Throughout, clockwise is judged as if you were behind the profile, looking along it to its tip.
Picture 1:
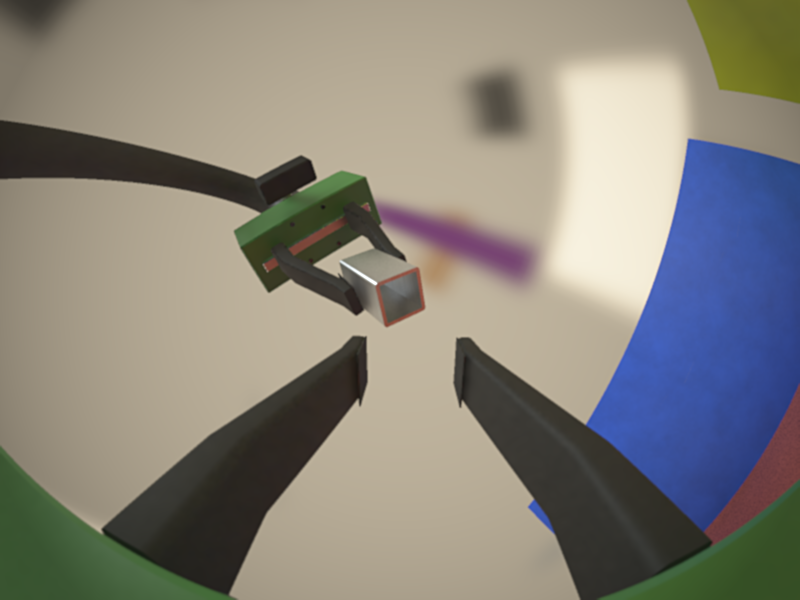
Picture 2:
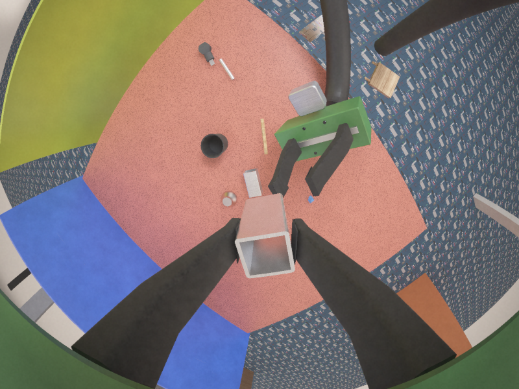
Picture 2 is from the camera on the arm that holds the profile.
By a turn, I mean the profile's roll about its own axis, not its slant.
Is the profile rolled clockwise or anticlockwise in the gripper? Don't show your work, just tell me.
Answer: Anticlockwise
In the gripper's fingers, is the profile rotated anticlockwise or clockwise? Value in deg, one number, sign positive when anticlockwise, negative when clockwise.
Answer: 12.0
